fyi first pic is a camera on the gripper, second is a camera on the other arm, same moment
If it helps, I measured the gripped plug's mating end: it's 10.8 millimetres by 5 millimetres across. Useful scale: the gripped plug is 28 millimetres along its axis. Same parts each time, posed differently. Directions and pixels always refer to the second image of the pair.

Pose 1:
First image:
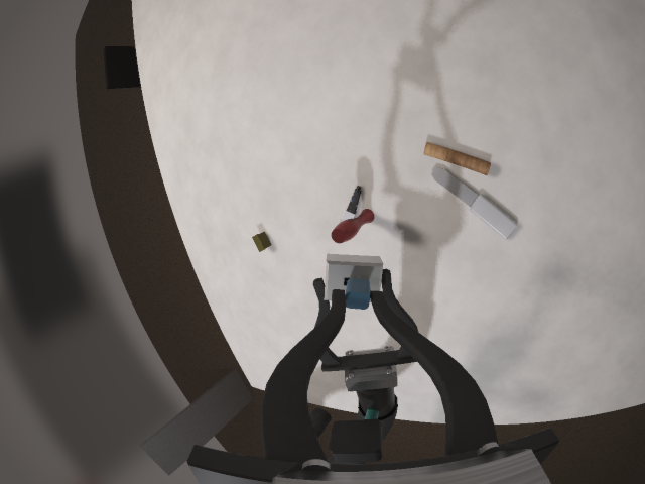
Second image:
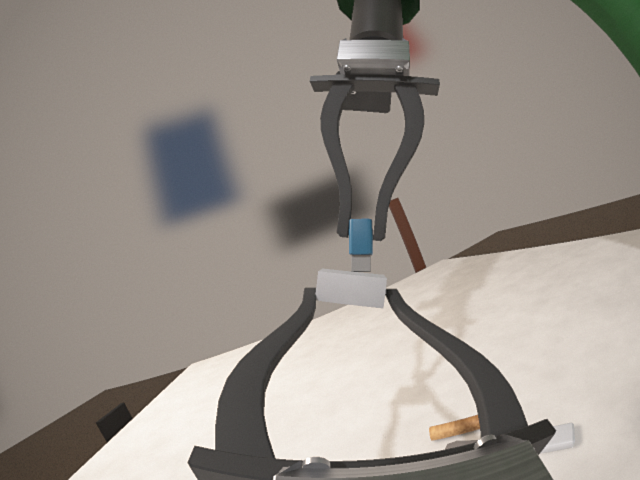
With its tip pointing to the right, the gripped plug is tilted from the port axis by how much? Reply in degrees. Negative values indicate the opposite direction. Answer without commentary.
6
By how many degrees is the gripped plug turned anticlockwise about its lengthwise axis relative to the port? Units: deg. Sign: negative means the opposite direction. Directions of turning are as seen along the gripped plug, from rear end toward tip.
0
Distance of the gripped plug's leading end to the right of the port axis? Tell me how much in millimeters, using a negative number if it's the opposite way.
3.3
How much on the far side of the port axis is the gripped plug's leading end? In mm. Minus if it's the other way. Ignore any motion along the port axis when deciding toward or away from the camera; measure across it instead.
1.4
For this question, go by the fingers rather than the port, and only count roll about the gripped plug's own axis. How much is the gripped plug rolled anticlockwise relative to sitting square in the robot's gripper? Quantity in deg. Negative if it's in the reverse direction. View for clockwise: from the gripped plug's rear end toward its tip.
0
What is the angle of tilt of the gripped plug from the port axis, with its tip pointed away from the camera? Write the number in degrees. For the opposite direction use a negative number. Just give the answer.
0
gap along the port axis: 0.7 mm

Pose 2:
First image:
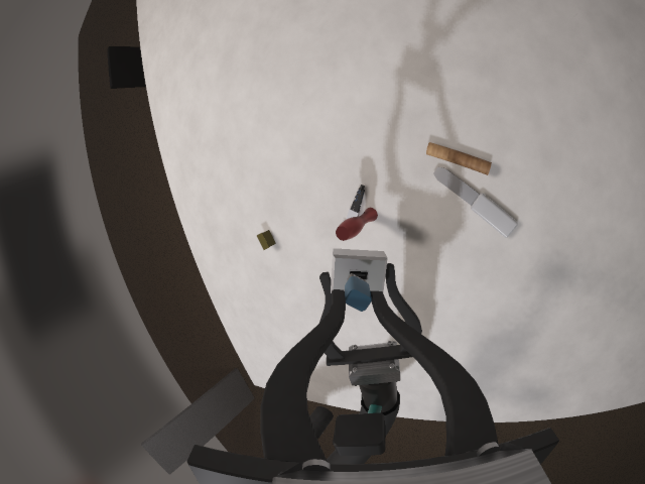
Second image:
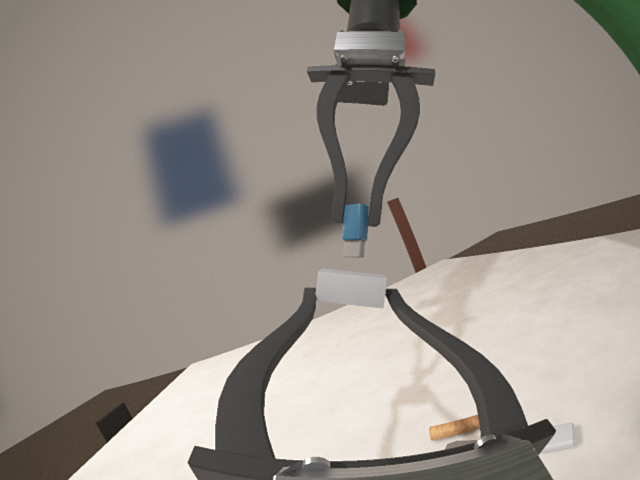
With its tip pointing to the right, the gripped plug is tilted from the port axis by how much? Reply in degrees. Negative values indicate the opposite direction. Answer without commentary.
2
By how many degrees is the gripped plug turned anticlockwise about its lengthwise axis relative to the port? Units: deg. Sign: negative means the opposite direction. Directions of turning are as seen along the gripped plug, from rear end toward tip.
-26
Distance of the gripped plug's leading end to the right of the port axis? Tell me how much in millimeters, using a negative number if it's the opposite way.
-1.7
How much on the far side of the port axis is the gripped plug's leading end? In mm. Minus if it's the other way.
0.0
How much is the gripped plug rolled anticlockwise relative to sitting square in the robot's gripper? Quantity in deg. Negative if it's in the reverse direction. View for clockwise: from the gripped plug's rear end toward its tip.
-26
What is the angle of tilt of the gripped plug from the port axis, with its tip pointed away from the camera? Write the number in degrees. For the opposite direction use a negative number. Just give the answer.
0
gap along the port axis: 8.0 mm
